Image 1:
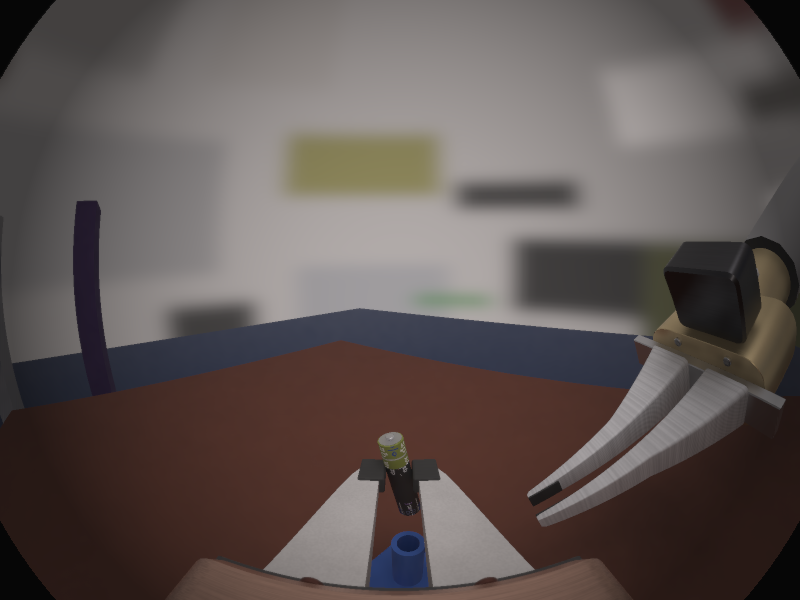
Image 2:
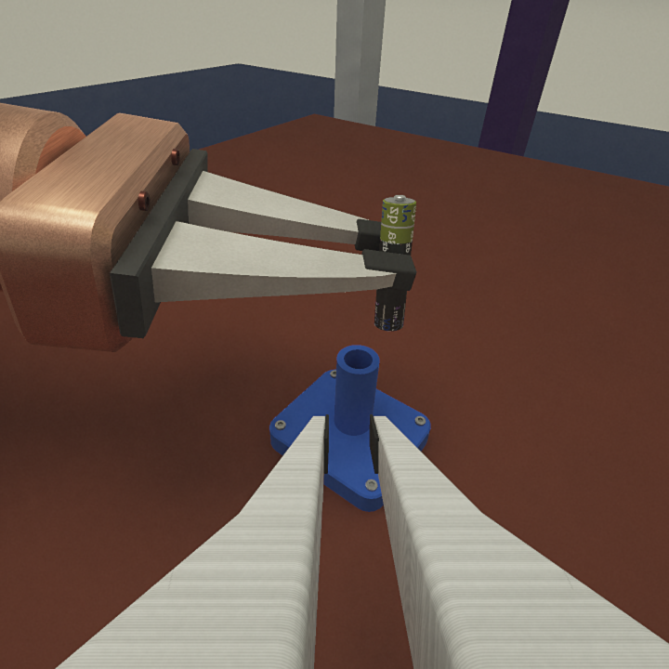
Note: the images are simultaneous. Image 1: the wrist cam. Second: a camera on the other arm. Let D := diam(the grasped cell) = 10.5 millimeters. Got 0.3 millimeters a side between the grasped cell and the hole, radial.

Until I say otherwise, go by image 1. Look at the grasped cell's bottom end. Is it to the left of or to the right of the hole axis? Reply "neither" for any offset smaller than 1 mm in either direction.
neither
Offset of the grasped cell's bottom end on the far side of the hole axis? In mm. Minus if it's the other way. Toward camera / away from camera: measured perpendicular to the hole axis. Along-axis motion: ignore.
10
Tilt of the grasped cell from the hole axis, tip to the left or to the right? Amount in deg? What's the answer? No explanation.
11° right
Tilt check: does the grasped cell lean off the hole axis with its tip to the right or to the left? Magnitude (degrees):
11° right
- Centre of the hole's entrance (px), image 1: (408, 543)
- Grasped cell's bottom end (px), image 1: (410, 508)
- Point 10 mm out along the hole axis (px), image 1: (408, 532)
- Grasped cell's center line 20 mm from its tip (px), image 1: (401, 480)
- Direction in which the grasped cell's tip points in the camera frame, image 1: [0.20, 0.97, 0.11]
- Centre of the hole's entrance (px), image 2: (358, 359)
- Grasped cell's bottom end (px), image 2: (388, 325)
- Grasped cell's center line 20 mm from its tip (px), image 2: (393, 272)
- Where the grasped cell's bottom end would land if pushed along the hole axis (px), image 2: (383, 360)
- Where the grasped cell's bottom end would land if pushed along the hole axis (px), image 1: (409, 528)
